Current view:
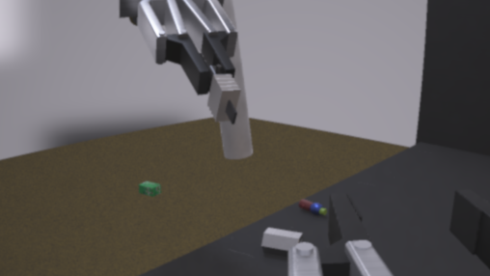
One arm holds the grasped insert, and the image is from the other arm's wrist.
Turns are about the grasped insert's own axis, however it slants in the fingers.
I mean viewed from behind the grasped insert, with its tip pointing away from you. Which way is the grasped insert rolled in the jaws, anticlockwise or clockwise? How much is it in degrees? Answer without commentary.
anticlockwise, 4 degrees
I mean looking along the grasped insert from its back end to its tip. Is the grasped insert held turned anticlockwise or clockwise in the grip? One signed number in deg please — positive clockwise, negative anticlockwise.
-4
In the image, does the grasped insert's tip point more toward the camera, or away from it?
toward
